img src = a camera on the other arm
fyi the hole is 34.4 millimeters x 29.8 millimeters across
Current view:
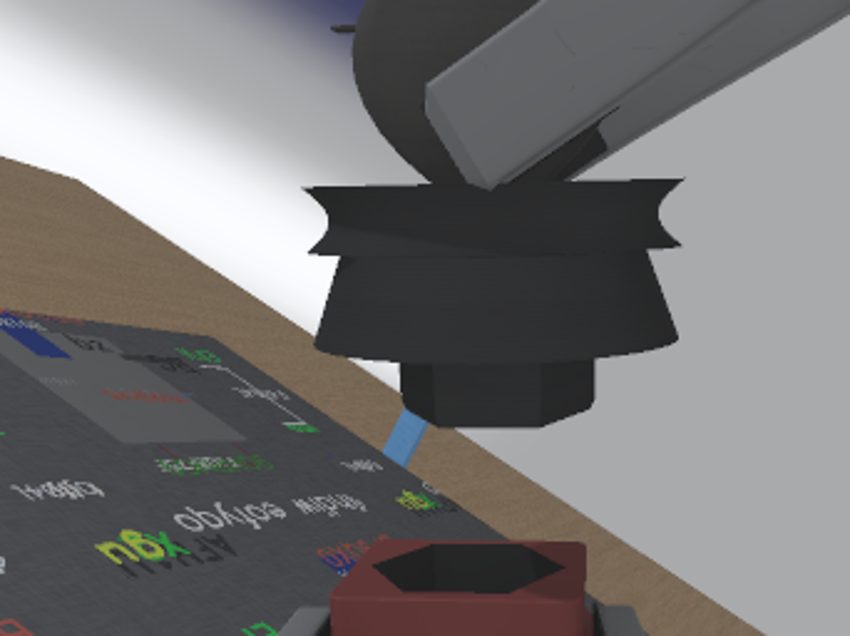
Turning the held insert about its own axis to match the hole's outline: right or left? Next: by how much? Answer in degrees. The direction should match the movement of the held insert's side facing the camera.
0°

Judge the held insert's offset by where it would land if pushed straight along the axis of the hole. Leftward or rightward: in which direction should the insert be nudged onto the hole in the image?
Leftward

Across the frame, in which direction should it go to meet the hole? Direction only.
left

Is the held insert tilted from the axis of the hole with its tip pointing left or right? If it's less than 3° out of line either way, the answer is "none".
none

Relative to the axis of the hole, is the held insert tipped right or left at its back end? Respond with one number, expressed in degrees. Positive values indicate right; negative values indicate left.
-1

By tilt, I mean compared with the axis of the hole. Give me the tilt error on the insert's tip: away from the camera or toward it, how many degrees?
Away from the camera, 5°

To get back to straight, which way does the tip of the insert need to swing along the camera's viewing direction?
Toward the camera
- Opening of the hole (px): [467, 566]
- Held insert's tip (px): [497, 409]
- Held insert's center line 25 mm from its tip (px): [492, 248]
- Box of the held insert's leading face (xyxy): [410, 393, 584, 428]
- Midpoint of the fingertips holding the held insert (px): [458, 173]
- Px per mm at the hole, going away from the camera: 1.6
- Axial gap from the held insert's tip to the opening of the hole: 27 mm
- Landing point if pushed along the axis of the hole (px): [500, 569]
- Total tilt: 5°
